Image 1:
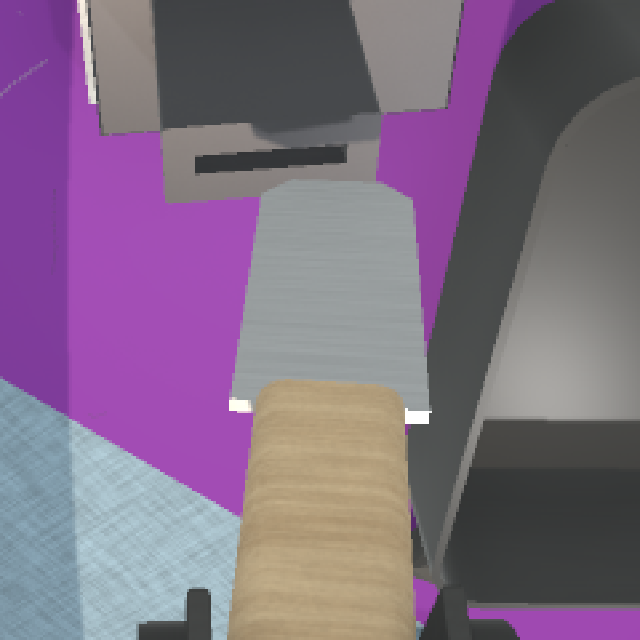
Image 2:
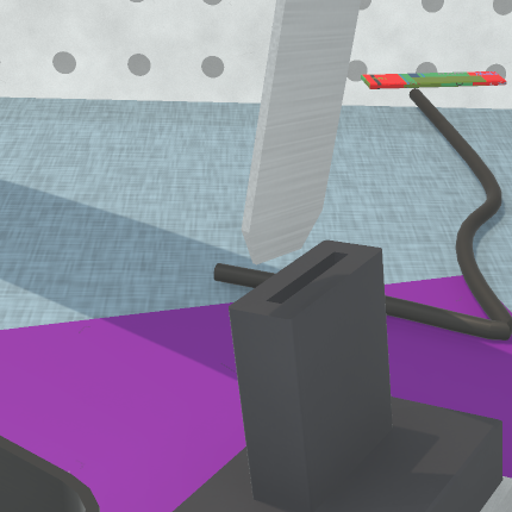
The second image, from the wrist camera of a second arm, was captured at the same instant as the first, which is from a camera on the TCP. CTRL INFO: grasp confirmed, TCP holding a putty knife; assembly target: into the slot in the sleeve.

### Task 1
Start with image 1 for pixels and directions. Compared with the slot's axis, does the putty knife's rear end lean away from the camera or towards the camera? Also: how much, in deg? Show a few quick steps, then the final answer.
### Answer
Leading end at (336, 183)
50 mm back along its center line: (331, 319)
If it were straight, that would be at (379, 372)
The difference has a component of 55.1 px towards the camera
At about 4.88 px/mm, that's 55.1 / 4.88 = 11.3 mm
Its rear end leans asin(11.3 / 50) = 13° that way, so its leading end points away from the camera
Answer: 13° towards
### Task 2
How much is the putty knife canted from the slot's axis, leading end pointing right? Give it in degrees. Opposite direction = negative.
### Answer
6
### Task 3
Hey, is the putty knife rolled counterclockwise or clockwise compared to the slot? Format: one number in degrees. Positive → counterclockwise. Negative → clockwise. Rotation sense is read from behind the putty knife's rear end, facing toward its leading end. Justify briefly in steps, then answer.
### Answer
Across its leading end, its midline runs from (292, 181) to (381, 185)
Matched to the slot, that would run from (292, 183) to (382, 183)
So it's rolled about 2° clockwise
Answer: -2
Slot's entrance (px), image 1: (270, 159)
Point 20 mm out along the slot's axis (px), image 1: (281, 224)
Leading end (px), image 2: (277, 255)
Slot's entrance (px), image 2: (309, 276)
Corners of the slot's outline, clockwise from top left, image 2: (265, 300), (334, 251), (348, 254), (281, 303)
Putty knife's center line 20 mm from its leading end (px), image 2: (293, 162)
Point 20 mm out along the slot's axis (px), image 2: (301, 188)
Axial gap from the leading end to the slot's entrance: 9.2 mm
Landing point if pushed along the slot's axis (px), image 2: (281, 296)
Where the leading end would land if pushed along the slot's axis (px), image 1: (330, 154)
